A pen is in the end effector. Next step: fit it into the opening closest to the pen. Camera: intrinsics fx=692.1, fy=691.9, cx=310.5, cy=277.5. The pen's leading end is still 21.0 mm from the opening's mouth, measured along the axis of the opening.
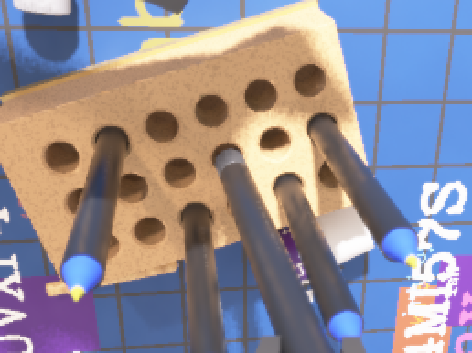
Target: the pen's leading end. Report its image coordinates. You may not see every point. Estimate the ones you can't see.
(229, 162)
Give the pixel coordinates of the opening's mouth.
(227, 159)
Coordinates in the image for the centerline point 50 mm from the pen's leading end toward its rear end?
(254, 221)
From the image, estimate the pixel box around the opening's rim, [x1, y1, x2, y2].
[211, 144, 243, 174]
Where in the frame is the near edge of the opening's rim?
(224, 144)
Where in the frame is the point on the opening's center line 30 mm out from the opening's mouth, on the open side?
(234, 187)
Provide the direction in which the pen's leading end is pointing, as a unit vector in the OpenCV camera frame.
[-0.24, -0.48, 0.84]
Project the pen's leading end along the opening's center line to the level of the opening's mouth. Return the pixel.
(225, 144)
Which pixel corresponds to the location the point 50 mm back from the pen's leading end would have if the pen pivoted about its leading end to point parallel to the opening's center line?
(243, 219)
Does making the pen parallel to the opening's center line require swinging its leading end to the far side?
yes
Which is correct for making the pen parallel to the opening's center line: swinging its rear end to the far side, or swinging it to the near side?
near side
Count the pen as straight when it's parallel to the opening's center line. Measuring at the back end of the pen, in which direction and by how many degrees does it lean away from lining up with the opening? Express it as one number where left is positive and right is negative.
-3°
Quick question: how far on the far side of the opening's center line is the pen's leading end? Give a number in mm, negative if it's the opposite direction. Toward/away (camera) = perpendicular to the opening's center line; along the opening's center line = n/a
-6
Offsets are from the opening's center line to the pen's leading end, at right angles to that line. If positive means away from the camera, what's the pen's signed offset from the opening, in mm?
-6 mm
